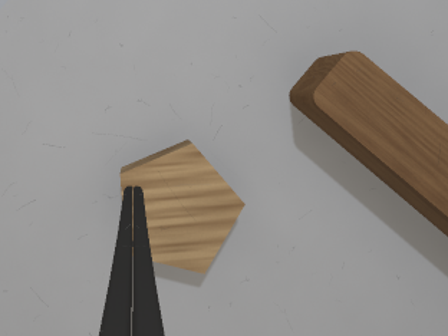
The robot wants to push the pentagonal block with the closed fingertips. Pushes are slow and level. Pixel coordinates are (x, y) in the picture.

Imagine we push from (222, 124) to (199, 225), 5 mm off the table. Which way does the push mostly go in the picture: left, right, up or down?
down

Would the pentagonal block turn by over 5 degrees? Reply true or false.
true
